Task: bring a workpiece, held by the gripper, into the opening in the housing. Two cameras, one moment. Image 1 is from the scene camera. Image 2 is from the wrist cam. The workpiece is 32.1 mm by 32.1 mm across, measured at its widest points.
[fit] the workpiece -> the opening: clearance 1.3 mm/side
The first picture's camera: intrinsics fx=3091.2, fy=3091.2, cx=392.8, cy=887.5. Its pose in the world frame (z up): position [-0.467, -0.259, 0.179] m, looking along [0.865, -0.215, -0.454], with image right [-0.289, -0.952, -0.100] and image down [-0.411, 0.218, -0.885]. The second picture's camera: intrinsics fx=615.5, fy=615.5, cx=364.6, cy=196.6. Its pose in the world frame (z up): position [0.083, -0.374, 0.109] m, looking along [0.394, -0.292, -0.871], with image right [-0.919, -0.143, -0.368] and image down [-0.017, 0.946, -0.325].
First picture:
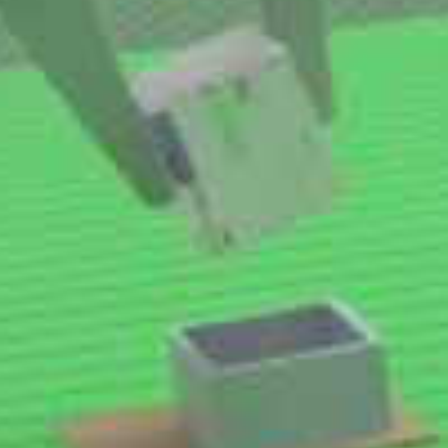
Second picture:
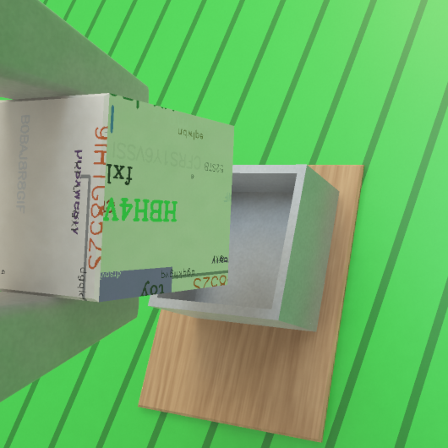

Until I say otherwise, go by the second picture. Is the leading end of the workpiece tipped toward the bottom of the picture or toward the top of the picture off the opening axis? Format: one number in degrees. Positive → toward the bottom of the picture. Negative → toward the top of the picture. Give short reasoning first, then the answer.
Leading end at (169, 203)
30 mm back along its center line: (47, 196)
If it were straight, that would be at (56, 147)
The difference has a component of 47.6 px toward the bottom of the picture
At about 6.02 px/mm, that's 47.6 / 6.02 = 7.9 mm
Its rear end leans asin(7.9 / 30) = 15° that way, so its leading end points toward the top of the picture
Final answer: -15
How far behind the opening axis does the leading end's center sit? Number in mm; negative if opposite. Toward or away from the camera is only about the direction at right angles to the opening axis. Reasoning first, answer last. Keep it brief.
The second picture: leading end at (169, 203), opening at (226, 236)
The first picture: leading end at (260, 211), opening at (273, 335)
Let g be the gap along the axis, d the offset away from the second picture's camera, and s the offset downward in the second picture
s ≈ -1.1 mm
In the second picture it looks 13.7 mm out along the axis: 0.62 g + 0.79 d = 13.7
In the first picture it looks 26.0 mm out along the axis: 0.96 g + 0.29 d + 0.03 s = 26.0
Solving: g = 28.7 mm, d = -5.2 mm
Final answer: -5.2
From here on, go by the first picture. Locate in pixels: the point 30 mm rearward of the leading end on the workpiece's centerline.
(206, 83)
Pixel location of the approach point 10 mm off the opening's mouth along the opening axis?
(267, 290)
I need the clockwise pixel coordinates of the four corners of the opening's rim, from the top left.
(178, 329), (327, 301), (370, 341), (216, 370)
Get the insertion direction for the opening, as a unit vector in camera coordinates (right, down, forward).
[0.10, 0.89, 0.45]
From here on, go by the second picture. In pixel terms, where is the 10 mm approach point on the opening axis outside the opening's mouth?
(203, 225)
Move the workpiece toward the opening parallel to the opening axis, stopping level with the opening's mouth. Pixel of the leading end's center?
(242, 239)
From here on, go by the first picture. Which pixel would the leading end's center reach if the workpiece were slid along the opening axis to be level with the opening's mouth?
(276, 341)
